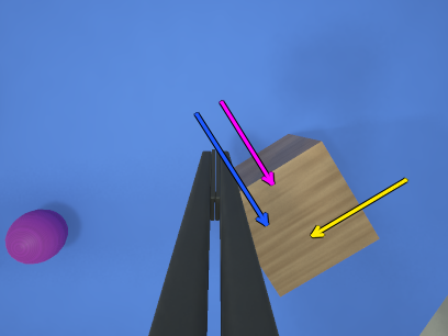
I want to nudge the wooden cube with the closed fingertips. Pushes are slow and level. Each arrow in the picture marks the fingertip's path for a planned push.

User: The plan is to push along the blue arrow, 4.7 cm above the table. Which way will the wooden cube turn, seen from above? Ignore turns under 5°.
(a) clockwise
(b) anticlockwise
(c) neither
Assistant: b
